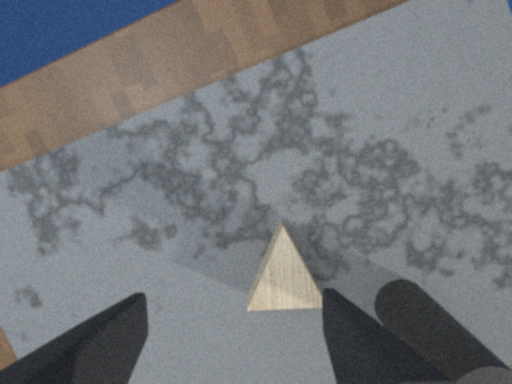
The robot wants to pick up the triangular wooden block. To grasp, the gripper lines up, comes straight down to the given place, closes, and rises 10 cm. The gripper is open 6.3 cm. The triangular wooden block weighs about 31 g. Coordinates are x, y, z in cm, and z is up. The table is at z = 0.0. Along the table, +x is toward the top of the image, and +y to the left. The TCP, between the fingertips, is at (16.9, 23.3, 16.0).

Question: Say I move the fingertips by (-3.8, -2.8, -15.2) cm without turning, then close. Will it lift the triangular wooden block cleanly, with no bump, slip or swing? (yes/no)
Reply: yes

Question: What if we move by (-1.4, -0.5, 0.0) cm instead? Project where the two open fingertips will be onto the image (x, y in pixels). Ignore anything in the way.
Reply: (163, 349) and (335, 345)

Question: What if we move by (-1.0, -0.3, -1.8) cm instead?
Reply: (168, 318) and (322, 314)

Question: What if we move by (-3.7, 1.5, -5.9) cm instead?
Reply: (152, 330) and (273, 328)

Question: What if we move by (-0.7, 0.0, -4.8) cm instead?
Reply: (175, 283) and (305, 279)

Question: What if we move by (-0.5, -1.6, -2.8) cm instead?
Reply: (202, 295) and (347, 292)

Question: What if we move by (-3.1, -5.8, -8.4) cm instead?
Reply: (288, 301) and (396, 298)

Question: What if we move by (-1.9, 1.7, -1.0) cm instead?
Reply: (114, 347) and (274, 343)

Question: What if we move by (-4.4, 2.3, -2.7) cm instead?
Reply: (117, 379) and (258, 376)
